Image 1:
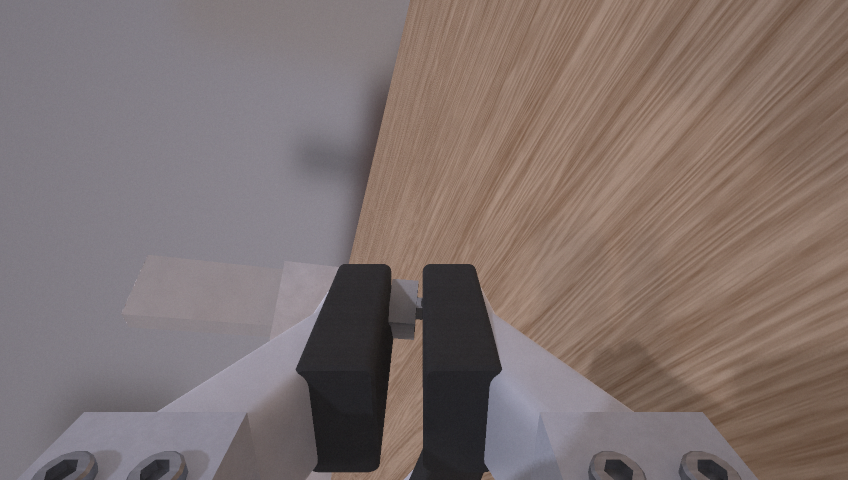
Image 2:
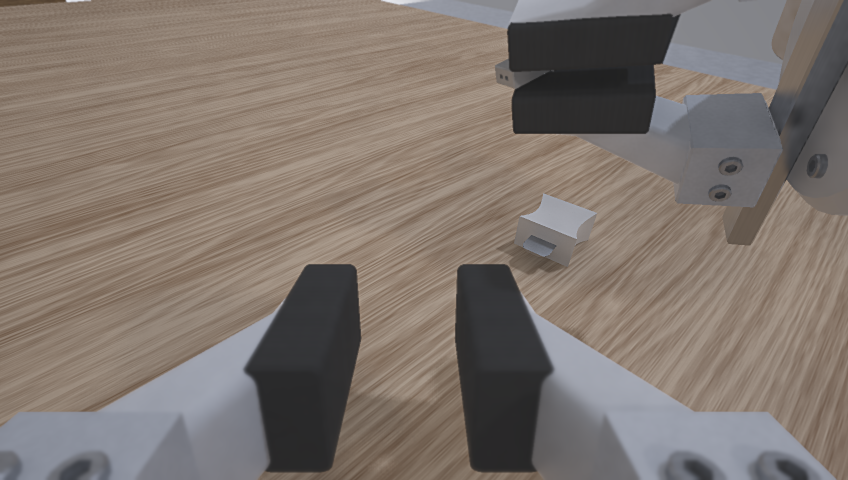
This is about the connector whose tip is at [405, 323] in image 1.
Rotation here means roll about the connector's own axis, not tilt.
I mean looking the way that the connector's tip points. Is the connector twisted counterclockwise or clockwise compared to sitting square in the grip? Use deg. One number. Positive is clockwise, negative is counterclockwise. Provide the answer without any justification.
4

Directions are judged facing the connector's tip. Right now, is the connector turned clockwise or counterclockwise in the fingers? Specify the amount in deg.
4° counterclockwise

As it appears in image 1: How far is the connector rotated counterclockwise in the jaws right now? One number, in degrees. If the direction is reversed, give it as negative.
-4

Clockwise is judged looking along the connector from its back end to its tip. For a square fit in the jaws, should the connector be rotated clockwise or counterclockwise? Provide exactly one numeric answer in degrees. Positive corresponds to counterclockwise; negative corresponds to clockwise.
4

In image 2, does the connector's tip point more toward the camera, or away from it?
toward
